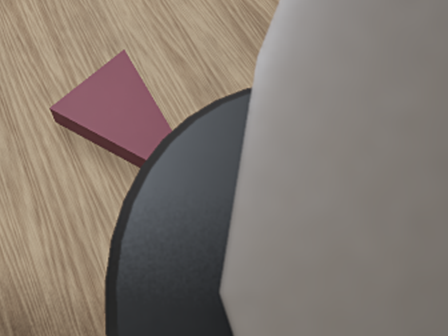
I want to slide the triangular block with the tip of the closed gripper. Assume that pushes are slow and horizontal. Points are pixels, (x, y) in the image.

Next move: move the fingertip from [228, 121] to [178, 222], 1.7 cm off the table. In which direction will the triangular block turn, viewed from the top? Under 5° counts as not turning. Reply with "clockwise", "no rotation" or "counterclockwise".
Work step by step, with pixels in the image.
In the image, it goes mostly down.
The center of mass is at [125, 119].
The push's line passes right of the center of mass.
Pushing down, right of the center of mass, turns it clockwise.
Answer: clockwise
